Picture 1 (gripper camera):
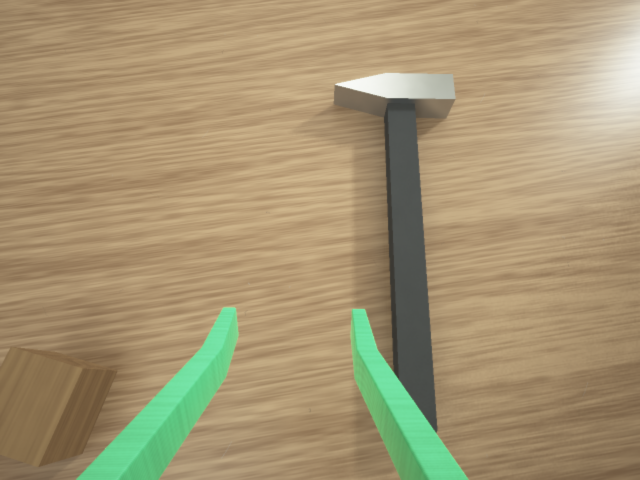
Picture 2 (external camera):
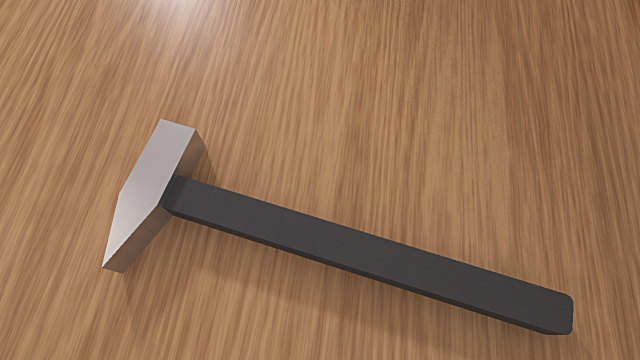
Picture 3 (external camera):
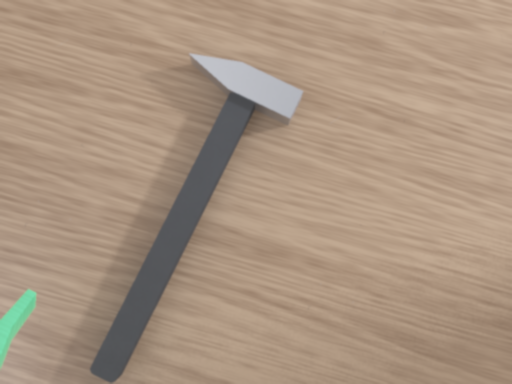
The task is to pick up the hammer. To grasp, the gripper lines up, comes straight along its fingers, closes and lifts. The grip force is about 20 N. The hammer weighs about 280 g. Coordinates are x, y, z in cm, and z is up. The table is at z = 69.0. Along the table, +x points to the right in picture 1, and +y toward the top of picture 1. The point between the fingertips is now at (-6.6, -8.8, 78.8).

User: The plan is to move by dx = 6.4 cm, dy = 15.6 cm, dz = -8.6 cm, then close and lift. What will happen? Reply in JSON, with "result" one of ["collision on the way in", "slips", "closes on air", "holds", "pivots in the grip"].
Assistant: {"result": "holds"}
